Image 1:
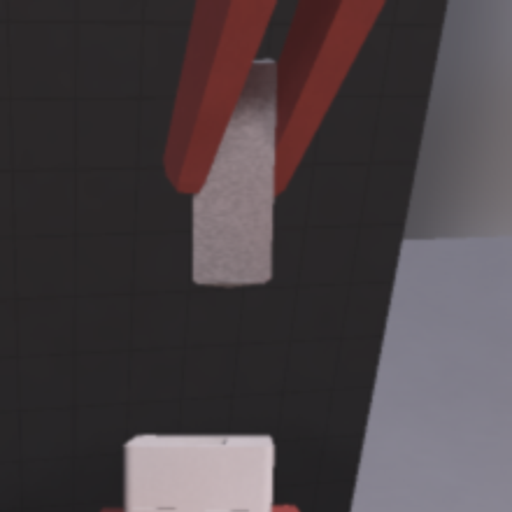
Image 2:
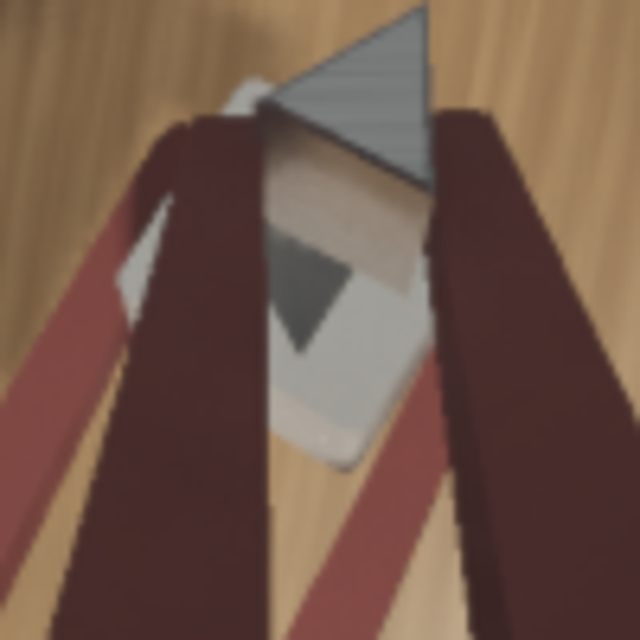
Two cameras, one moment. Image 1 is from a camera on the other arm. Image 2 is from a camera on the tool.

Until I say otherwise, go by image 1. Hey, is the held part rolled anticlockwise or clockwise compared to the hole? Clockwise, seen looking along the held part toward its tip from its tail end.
anticlockwise
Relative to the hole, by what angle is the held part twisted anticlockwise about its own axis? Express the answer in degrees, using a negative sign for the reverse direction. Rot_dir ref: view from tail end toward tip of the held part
+32.6
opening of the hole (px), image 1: [200, 440]
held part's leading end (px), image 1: [230, 284]
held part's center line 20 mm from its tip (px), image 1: [233, 135]
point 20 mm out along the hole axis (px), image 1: [202, 302]
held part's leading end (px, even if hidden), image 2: [356, 216]
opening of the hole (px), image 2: [303, 252]
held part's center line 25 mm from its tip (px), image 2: [369, 114]
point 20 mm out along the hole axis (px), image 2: [305, 189]
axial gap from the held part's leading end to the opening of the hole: 22.4 mm
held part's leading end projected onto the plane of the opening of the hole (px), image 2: [347, 285]
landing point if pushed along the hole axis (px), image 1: [227, 441]
